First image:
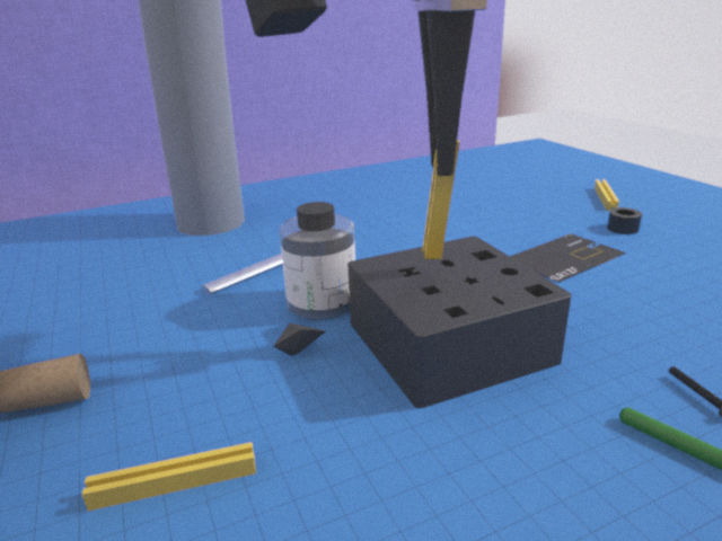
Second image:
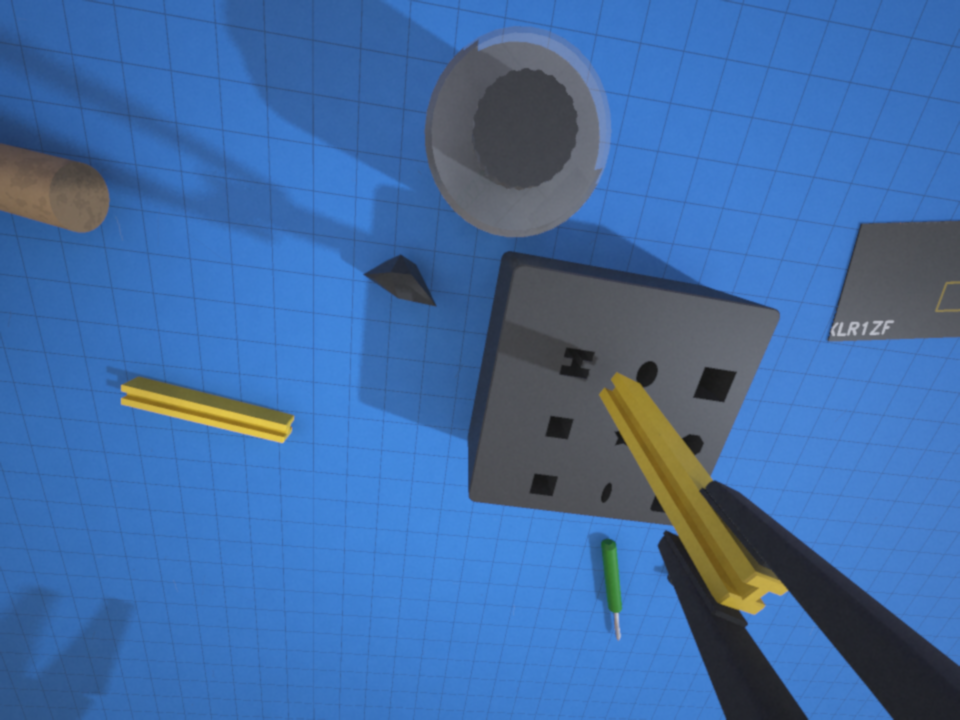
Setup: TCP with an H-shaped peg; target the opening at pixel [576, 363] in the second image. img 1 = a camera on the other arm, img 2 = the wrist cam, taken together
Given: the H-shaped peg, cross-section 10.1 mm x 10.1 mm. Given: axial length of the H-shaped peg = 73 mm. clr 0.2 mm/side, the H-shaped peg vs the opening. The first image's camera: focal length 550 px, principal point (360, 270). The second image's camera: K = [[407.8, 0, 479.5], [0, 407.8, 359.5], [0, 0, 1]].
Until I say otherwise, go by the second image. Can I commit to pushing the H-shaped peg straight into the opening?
Not yet. Swing the H-shaped peg's back end 8 degrees toward the top of the picture, pivoting on its leading end. Roll it 18 degrees anticlockwise, as seen from its back end. Move the H-shaped peg 1.25 cm to the left and 0.56 cm toward the top of the picture. Then guide it straight in.
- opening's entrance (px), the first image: (409, 271)
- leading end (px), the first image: (431, 255)
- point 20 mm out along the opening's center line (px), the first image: (409, 241)
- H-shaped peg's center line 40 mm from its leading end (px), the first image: (440, 194)
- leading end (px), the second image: (618, 388)
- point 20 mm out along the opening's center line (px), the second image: (593, 386)
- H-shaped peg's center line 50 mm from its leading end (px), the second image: (693, 501)
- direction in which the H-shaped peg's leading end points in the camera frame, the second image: [-0.05, -0.48, 0.88]
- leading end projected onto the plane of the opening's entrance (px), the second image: (609, 377)
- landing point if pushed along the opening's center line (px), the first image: (431, 269)
